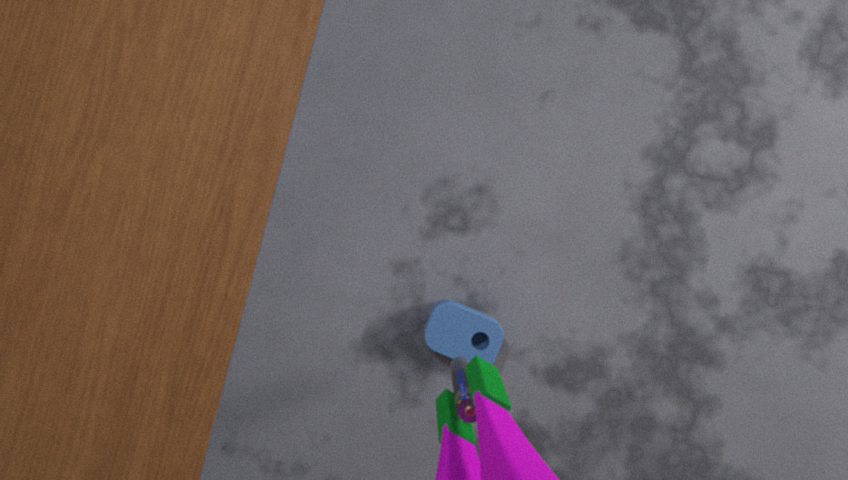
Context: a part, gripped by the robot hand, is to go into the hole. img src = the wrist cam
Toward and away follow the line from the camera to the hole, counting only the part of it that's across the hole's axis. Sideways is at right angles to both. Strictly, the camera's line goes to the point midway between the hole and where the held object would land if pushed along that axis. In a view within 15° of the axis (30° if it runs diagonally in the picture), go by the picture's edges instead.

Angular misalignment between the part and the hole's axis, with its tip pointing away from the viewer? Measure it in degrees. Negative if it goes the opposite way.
-1

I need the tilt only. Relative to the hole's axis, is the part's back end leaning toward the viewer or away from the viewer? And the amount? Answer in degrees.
1° away

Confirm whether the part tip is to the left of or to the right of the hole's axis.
Left

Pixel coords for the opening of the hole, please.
(480, 341)

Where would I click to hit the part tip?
(460, 366)

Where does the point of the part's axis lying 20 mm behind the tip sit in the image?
(463, 383)

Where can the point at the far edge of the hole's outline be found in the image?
(484, 349)

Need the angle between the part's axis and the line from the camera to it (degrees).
22

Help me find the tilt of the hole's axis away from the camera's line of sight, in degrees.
18

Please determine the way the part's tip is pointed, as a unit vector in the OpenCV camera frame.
[0.05, 0.01, 1.00]

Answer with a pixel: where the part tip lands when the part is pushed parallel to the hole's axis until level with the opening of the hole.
(456, 353)

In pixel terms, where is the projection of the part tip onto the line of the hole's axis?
(487, 352)
